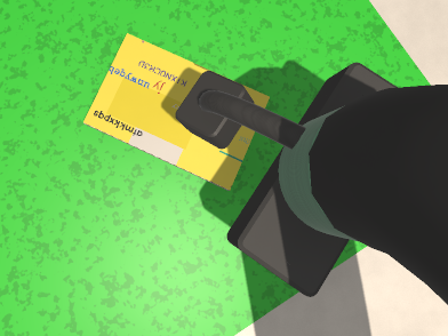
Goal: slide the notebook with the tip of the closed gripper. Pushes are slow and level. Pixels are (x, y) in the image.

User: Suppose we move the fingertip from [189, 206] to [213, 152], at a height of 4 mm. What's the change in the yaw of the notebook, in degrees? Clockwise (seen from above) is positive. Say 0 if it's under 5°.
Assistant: -18
